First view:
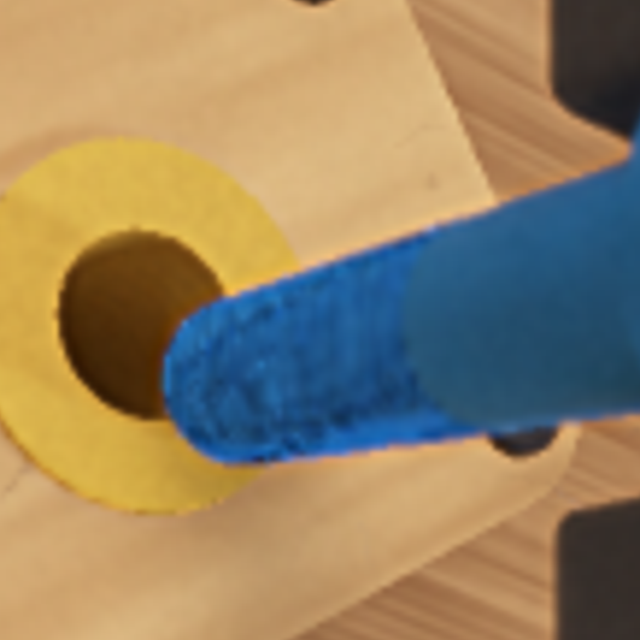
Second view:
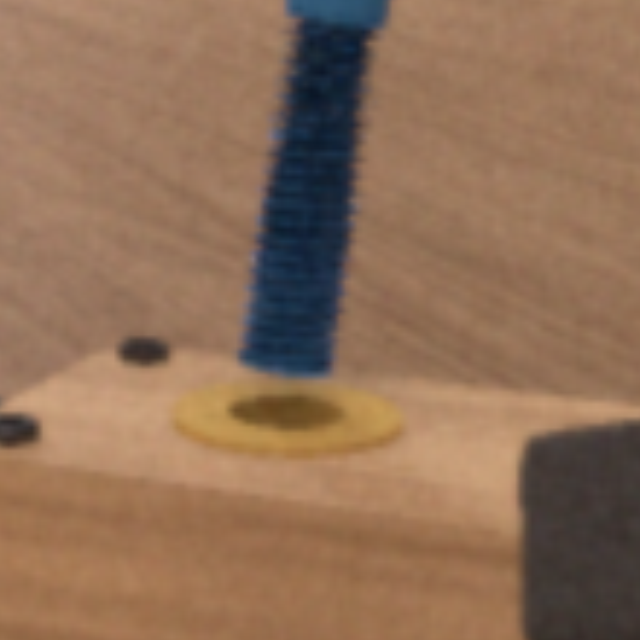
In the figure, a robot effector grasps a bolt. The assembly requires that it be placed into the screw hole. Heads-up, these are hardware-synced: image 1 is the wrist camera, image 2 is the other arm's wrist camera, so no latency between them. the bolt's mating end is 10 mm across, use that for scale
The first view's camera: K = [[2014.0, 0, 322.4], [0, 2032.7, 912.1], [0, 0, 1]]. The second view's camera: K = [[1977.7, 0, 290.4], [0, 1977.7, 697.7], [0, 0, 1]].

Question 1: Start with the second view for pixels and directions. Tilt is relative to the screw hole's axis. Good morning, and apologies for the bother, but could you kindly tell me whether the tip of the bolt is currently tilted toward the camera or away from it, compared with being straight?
Toward

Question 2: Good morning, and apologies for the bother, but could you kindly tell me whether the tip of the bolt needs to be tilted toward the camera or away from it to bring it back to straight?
Away

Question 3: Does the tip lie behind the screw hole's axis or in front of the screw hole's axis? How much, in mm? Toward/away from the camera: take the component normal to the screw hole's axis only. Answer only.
behind, 5.9 mm

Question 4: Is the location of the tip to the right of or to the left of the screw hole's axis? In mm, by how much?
left, 0.4 mm

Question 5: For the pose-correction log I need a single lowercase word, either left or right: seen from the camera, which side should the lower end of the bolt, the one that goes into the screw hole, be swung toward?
right

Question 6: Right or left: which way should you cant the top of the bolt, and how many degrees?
Left, 6 degrees
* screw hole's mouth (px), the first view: (148, 325)
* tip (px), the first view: (236, 384)
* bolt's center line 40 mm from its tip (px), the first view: (578, 303)
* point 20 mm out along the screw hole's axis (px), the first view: (276, 225)
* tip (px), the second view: (285, 368)
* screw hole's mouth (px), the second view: (287, 412)
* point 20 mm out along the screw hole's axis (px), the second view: (295, 200)
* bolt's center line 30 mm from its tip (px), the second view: (330, 50)
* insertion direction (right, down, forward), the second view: [-0.03, 0.91, 0.42]
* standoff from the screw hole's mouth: 2.6 mm
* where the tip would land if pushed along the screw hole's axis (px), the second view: (284, 394)
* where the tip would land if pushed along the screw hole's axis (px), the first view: (220, 394)
